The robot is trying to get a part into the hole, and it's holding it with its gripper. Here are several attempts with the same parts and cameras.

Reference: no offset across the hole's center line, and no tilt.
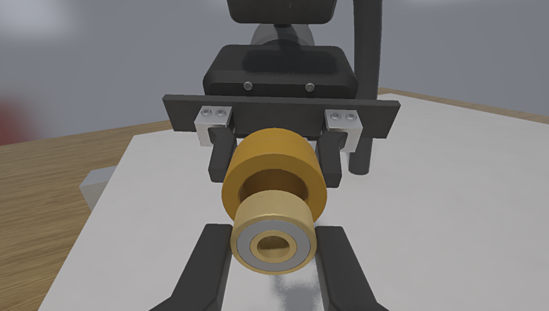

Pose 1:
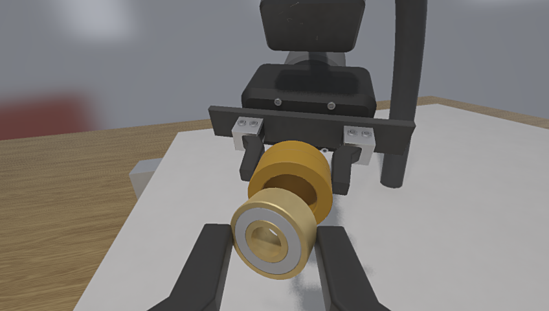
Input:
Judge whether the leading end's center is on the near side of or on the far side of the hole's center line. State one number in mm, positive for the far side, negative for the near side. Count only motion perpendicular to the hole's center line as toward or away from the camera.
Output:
-11.8
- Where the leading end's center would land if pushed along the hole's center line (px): (289, 177)

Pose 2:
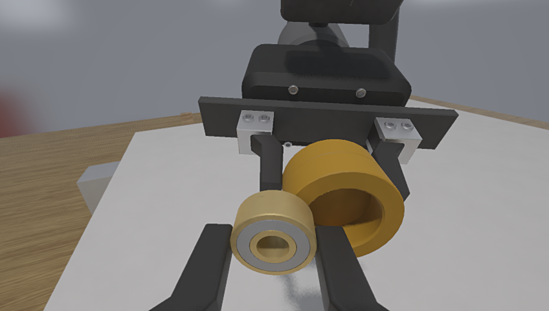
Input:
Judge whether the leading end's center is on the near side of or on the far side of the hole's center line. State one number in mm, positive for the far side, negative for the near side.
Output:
-5.1
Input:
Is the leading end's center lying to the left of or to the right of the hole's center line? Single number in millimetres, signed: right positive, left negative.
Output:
-22.7
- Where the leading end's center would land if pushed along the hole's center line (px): (274, 219)

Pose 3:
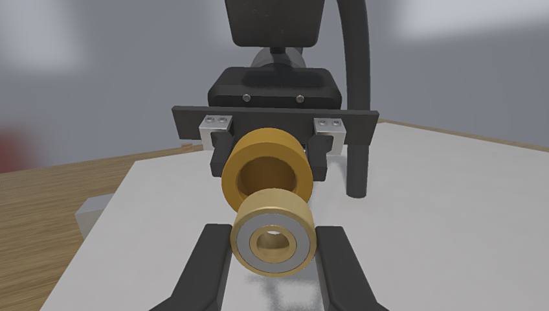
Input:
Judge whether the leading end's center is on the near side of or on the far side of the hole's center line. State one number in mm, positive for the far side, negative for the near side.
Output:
0.9
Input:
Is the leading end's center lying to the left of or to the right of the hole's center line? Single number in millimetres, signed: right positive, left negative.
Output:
3.5
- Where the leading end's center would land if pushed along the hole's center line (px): (274, 187)

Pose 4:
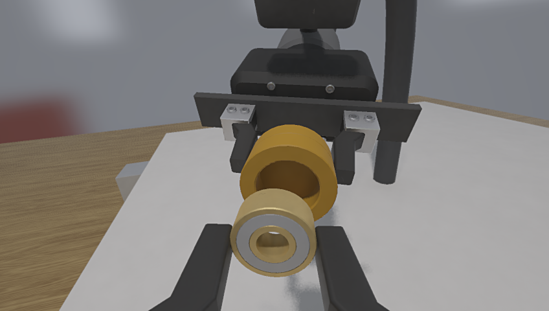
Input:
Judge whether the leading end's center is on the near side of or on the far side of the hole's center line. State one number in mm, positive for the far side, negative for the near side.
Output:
0.3
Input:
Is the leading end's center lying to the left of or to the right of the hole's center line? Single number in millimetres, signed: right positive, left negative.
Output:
-2.6
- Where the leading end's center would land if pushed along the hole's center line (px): (280, 189)

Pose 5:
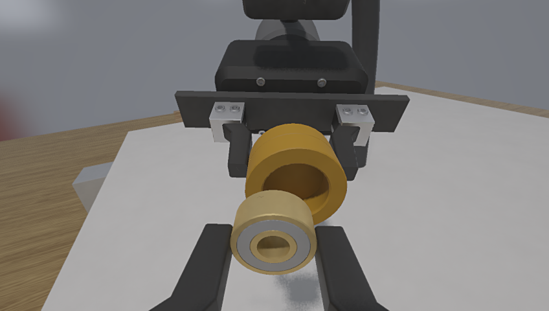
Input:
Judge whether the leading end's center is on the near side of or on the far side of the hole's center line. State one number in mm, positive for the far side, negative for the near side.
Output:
-1.0
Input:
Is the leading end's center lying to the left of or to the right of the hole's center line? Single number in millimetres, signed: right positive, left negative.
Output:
-9.1
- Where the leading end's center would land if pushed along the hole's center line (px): (272, 193)

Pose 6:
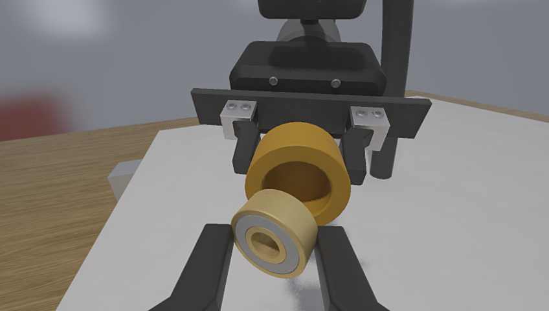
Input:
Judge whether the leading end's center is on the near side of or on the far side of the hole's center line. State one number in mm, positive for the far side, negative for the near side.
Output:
2.3
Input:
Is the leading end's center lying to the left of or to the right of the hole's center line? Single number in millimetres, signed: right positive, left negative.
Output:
-4.9
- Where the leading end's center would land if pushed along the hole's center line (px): (283, 196)

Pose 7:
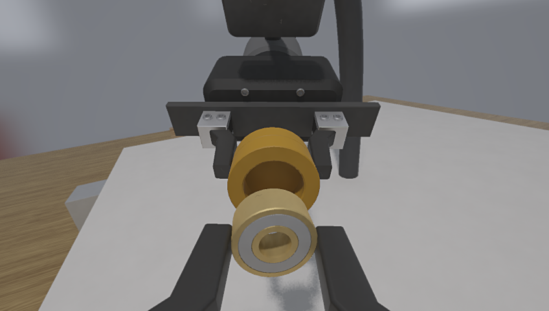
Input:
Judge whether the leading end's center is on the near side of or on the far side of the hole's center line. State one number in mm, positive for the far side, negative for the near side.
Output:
-2.1
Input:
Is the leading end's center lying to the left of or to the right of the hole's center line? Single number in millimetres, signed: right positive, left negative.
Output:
-1.9
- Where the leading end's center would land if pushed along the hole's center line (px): (269, 184)
